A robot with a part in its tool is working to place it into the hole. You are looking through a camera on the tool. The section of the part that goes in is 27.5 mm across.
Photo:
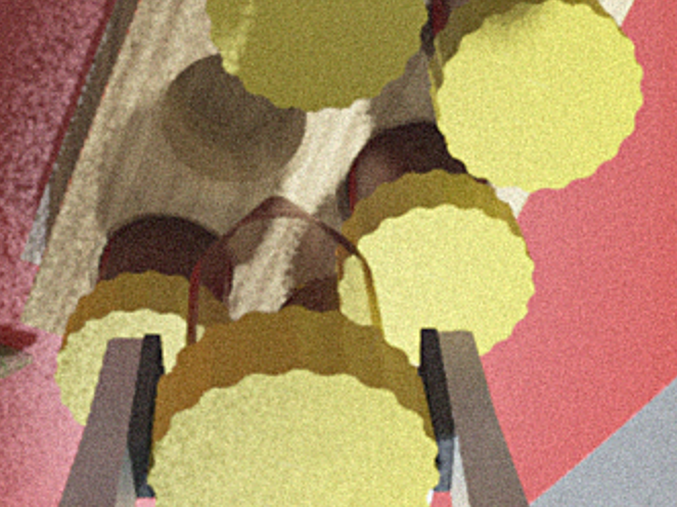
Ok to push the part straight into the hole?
Not yet. Swing the part's back end 2° left, pivoting on its leading end. Shift the part 8.7 mm left and 2.1 mm away from the camera. Then guide it straight in.
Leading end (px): (276, 213)
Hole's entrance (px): (233, 123)
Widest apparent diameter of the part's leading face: 42 px
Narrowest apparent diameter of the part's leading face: 35 px
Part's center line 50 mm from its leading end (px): (289, 407)
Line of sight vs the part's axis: 30°
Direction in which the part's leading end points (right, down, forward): [-0.06, -0.30, 0.95]

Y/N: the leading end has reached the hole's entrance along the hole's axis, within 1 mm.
No
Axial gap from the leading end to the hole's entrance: 37.4 mm
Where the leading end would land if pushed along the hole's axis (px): (278, 116)
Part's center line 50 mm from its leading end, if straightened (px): (273, 407)
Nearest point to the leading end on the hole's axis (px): (223, 221)
